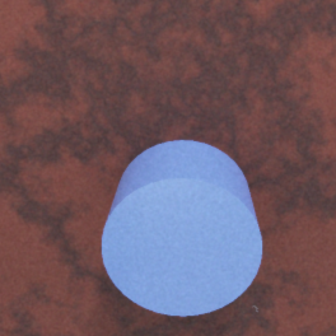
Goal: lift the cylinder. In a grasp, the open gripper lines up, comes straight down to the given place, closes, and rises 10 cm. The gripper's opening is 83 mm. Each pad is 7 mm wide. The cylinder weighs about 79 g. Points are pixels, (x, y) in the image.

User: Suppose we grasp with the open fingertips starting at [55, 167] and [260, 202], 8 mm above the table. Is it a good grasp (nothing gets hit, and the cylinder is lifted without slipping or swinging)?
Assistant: Yes.
